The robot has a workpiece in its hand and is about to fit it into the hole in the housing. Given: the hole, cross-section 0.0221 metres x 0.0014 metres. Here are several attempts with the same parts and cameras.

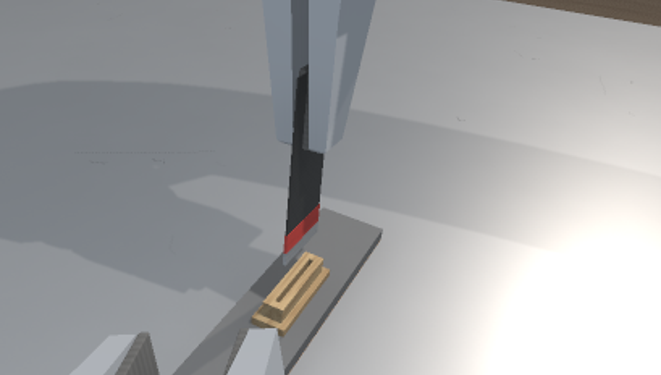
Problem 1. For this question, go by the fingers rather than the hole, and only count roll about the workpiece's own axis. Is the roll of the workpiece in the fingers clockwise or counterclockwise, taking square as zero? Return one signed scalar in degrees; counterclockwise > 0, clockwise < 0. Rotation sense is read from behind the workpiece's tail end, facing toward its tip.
0
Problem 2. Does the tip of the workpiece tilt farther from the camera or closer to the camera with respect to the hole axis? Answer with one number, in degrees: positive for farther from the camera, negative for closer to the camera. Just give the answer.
-4
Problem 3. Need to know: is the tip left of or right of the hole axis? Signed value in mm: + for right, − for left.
0
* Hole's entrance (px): [294, 279]
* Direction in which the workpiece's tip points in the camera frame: [-0.11, 0.91, 0.39]
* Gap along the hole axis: 7 mm

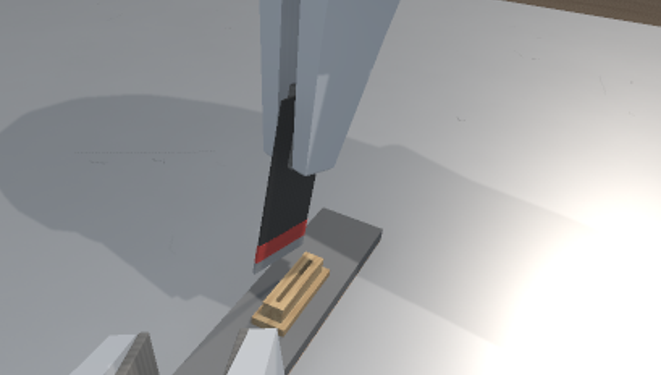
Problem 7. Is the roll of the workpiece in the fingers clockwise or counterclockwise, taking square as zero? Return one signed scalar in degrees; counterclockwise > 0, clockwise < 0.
5
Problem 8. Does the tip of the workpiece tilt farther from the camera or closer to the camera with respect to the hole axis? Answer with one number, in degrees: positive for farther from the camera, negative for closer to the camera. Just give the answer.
0
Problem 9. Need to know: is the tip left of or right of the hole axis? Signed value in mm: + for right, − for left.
-6
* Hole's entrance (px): [294, 279]
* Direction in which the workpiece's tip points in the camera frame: [-0.20, 0.87, 0.46]
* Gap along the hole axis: 2 mm

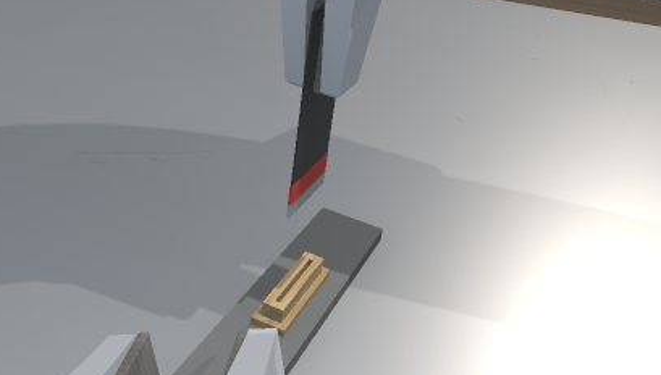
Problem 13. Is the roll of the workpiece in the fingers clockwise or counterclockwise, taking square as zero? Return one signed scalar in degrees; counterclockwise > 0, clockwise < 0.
0
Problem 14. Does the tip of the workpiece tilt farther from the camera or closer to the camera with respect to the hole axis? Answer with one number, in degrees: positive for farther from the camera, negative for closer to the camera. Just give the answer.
0
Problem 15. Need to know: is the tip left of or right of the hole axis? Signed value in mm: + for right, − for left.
0
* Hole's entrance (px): [294, 279]
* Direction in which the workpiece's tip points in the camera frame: [-0.16, 0.88, 0.45]
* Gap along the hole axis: 29 mm

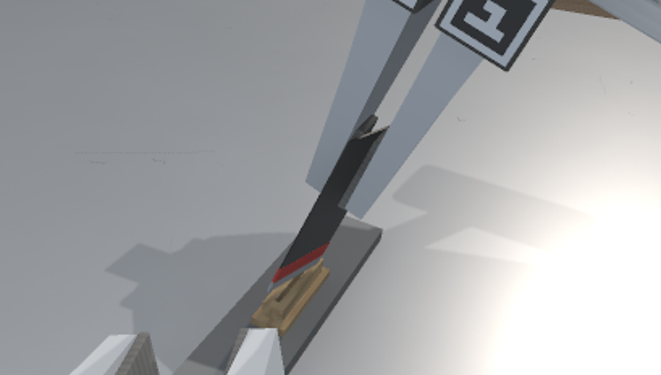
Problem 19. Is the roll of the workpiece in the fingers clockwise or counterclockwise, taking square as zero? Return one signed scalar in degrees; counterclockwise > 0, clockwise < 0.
-16
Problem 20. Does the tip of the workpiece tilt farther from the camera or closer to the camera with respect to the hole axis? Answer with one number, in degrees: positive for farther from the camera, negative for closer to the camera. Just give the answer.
7
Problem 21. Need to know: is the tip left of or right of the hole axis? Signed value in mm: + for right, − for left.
-1
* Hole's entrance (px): [294, 279]
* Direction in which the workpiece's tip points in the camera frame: [-0.42, 0.75, 0.52]
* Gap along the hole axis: 3 mm
